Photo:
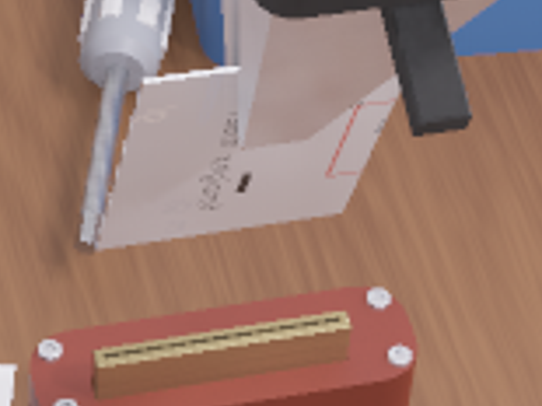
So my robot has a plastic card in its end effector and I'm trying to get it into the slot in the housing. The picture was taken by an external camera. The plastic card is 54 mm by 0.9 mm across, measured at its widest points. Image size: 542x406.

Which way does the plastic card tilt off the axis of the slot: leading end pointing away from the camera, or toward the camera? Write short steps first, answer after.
Leading end at (219, 229)
30 mm back along its center line: (240, 176)
If it were straight, that would be at (227, 133)
The difference has a component of 35.5 px toward the camera
At about 3.58 px/mm, that's 35.5 / 3.58 = 9.9 mm
Its rear end leans asin(9.9 / 30) = 19° that way, so its leading end points away from the camera
Answer: Away

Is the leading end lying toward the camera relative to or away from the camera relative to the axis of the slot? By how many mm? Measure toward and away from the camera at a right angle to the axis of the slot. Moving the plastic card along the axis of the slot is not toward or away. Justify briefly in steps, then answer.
Leading end at (219, 229), slot at (223, 337)
Gap along the axis ≈ 36.6 mm
Pushed straight in, it lands at (210, 339)
Its miss has a component of 3.2 px toward the camera
Scale that way ≈ 3.48 px/mm
Offset = 3.2 / 3.48 = 0.9 mm
Answer: 0.9 mm toward

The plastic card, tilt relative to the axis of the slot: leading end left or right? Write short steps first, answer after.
Leading end at (219, 229)
30 mm back along its center line: (240, 176)
If it were straight, that would be at (227, 133)
The difference has a component of 15.8 px right
At about 4.89 px/mm, that's 15.8 / 4.89 = 3.2 mm
Its rear end leans asin(3.2 / 30) = 6° that way, so its leading end points left
Answer: Left

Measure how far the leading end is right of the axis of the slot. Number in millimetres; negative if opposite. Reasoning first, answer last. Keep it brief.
Leading end at (219, 229), slot at (223, 337)
Gap along the axis ≈ 36.6 mm
Pushed straight in, it lands at (210, 339)
Its miss has a component of 12.5 px left
Scale that way ≈ 4.51 px/mm
Offset = 12.5 / 4.51 = 2.8 mm
Answer: -2.8
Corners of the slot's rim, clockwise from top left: (107, 353), (335, 317), (336, 321), (109, 357)
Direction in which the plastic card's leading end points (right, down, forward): [-0.12, 0.36, 0.92]
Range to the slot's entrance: 68.2 cm
